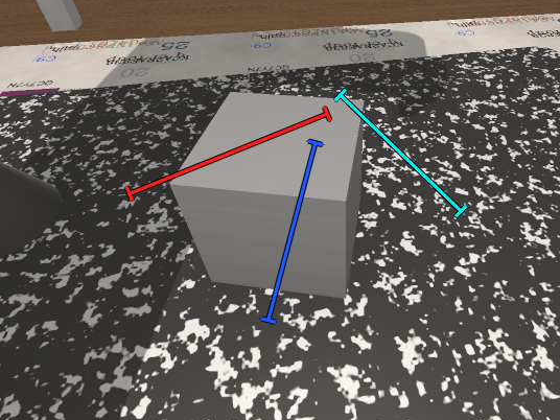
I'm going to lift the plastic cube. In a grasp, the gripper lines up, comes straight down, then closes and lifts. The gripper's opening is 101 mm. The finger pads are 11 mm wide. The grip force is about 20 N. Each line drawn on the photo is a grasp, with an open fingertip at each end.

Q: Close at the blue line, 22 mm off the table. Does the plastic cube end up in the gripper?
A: Yes.
